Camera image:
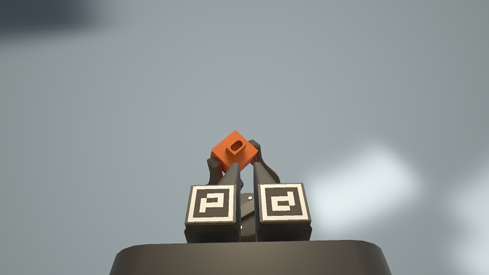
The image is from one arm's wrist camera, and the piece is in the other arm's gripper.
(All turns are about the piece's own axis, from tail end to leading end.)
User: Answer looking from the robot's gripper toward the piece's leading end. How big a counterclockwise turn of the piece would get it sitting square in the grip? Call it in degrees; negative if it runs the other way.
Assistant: 16
